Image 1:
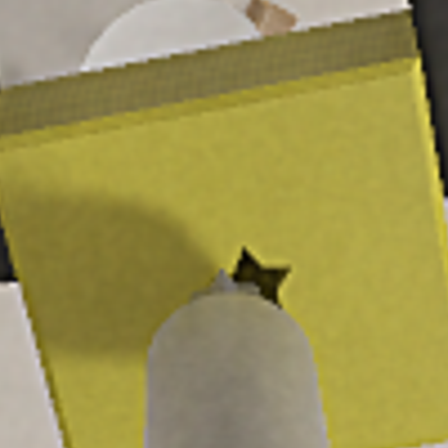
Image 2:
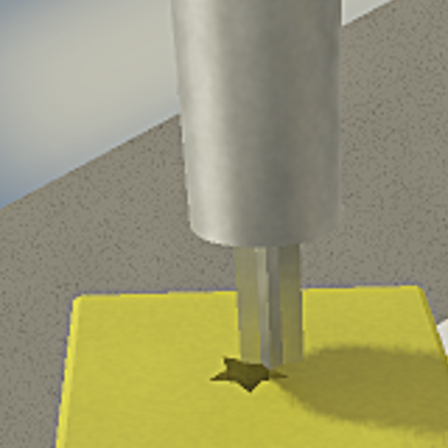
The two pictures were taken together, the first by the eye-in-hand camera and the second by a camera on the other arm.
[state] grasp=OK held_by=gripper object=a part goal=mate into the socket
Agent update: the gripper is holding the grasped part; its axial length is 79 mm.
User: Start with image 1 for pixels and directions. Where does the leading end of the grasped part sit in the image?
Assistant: [225, 299]
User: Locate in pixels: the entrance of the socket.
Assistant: [252, 288]
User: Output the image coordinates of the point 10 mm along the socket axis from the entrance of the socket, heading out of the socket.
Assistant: [251, 334]
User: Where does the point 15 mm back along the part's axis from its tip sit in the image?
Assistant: [231, 385]
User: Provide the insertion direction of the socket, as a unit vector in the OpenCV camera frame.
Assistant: [-0.03, -0.51, 0.86]
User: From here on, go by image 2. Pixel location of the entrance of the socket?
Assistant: [248, 372]
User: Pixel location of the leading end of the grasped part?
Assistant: [272, 358]
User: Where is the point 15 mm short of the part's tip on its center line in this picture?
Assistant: [265, 197]
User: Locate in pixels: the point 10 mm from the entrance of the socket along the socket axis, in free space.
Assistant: [246, 272]
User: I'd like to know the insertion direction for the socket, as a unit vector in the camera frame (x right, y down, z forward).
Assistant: [-0.01, 0.84, 0.54]
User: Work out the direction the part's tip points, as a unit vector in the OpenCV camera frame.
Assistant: [0.03, 0.89, 0.46]
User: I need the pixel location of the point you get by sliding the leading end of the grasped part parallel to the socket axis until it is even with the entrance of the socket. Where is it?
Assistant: [272, 371]
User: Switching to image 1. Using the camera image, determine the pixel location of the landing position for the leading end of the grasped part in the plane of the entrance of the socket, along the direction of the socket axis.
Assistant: [225, 292]
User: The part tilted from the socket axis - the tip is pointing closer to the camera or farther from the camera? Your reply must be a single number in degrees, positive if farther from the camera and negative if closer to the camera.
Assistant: -5
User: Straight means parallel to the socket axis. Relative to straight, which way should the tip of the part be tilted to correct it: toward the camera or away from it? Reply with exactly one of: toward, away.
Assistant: away
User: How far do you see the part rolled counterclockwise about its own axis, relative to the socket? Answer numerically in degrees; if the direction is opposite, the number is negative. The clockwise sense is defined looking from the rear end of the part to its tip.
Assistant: -6
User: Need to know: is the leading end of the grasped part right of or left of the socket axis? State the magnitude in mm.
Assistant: 2.2 mm left
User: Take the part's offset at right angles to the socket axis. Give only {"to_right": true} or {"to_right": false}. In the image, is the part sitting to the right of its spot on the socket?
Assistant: {"to_right": false}
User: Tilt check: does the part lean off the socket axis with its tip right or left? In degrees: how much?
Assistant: 3° left
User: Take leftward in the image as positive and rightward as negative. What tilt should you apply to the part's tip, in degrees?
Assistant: -3°
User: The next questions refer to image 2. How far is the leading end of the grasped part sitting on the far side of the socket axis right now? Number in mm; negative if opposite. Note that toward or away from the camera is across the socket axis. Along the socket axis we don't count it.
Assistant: 0.0
